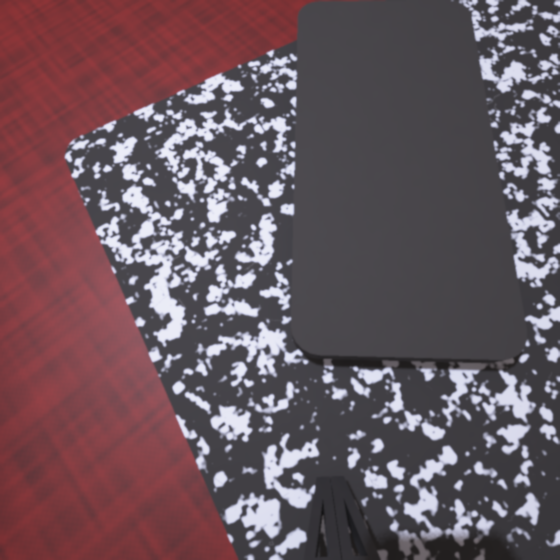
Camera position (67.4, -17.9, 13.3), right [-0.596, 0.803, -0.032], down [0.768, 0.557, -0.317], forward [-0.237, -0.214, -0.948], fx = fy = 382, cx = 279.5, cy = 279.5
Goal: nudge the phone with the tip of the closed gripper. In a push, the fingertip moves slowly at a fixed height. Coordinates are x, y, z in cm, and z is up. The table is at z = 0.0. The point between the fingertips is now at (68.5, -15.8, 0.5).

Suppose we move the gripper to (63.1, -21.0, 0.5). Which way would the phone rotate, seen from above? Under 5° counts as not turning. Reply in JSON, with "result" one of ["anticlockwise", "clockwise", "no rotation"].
{"result": "clockwise"}

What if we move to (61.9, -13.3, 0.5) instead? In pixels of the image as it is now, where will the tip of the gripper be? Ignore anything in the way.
(508, 353)
